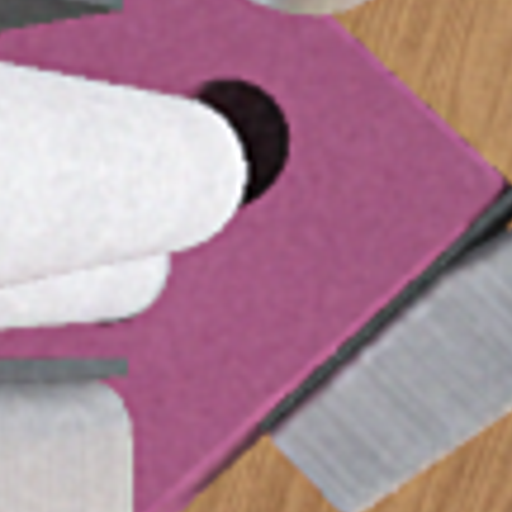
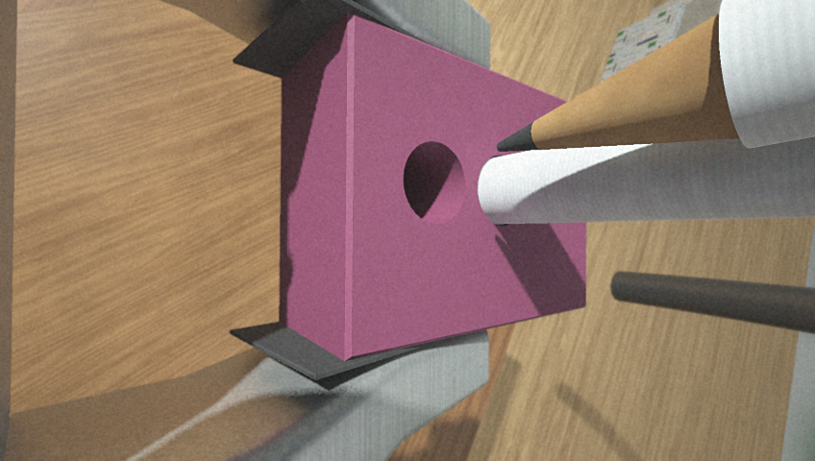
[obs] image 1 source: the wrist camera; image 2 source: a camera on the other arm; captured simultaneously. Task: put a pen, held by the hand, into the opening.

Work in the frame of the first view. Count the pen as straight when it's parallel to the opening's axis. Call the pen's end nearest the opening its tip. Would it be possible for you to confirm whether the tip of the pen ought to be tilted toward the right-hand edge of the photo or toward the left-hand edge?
It ought to be tilted toward the right-hand edge.
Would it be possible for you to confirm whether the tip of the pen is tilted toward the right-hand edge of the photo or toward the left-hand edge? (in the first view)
It is tilted toward the left-hand edge.
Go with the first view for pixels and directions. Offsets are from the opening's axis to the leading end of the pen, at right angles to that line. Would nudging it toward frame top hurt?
No
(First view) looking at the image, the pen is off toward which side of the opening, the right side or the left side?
the right side
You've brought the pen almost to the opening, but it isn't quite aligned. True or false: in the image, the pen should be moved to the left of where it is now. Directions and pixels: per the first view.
True
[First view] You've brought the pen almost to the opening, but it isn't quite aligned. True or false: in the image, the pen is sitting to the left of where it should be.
False
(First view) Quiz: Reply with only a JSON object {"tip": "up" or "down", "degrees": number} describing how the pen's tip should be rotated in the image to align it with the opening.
{"tip": "down", "degrees": 3}
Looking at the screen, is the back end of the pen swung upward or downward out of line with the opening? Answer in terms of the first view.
downward
